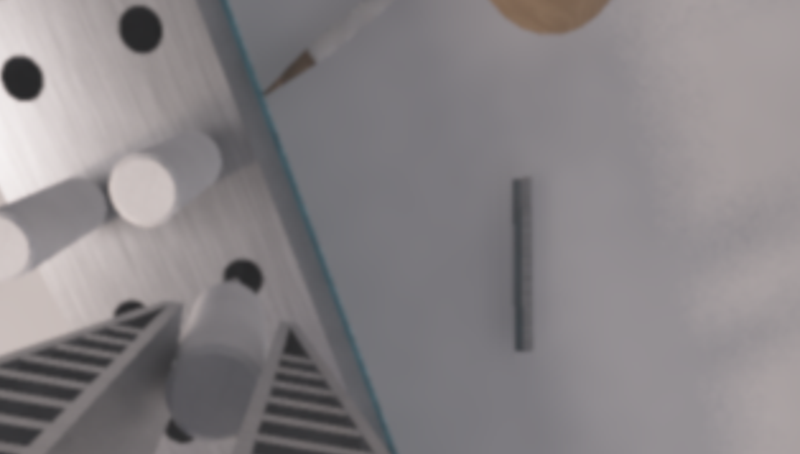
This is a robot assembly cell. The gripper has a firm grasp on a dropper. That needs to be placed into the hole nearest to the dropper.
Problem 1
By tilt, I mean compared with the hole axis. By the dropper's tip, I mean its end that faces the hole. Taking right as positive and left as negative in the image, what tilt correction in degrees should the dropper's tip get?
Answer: 6°
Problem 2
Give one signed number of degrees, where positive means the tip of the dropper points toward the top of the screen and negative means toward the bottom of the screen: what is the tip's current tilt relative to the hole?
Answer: -4
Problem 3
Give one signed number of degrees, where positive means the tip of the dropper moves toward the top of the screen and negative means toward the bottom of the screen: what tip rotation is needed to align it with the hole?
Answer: 4
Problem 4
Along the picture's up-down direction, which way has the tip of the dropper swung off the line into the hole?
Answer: Downward
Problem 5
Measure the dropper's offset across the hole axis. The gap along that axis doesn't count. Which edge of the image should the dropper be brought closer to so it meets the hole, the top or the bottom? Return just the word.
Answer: bottom
